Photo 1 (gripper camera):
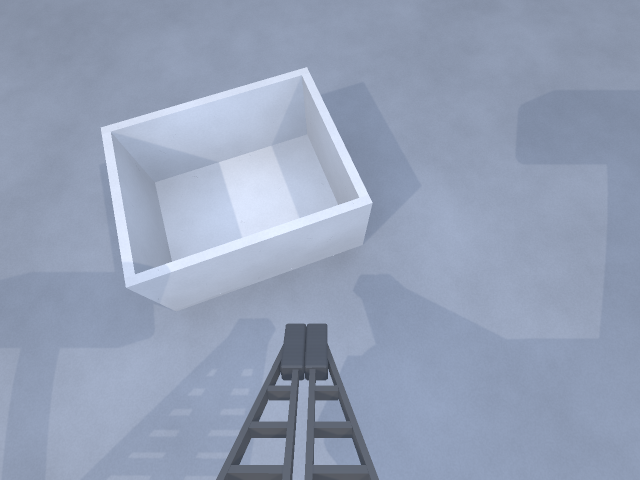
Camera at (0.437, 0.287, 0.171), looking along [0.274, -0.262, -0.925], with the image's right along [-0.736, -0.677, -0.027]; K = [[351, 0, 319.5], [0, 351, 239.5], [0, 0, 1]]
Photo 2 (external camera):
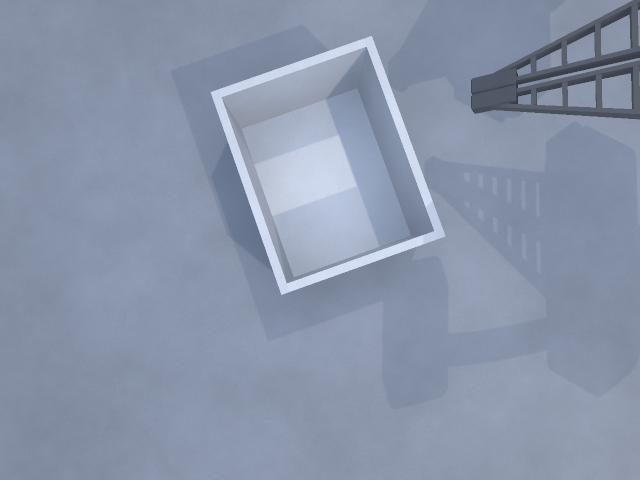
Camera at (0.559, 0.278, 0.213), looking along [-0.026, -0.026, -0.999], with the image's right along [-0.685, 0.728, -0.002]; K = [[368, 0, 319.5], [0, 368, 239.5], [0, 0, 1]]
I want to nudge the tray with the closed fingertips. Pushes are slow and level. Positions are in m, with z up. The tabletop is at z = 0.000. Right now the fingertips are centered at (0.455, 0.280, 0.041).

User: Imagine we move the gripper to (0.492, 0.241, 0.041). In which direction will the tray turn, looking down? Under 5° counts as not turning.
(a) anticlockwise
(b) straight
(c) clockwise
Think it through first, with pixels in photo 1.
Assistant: The push goes from (306, 329) to (307, 200).
In photo 1, it goes mostly up.
The center of mass is at (243, 195). Projected to the push's height, it's at (231, 169).
The push's line passes right of the center of mass.
Pushing up, right of the center of mass, turns it counterclockwise.
Answer: a
